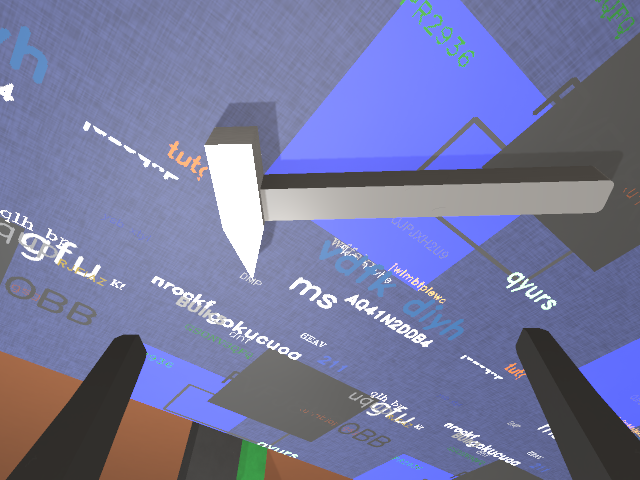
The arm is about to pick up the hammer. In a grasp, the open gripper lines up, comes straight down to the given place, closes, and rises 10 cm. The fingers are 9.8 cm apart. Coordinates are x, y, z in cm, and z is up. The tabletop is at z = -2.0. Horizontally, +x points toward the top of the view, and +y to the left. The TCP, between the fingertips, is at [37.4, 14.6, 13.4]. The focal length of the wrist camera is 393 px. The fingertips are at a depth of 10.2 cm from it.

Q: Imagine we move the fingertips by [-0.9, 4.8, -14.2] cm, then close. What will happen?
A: It's held firmly, and lifts cleanly.
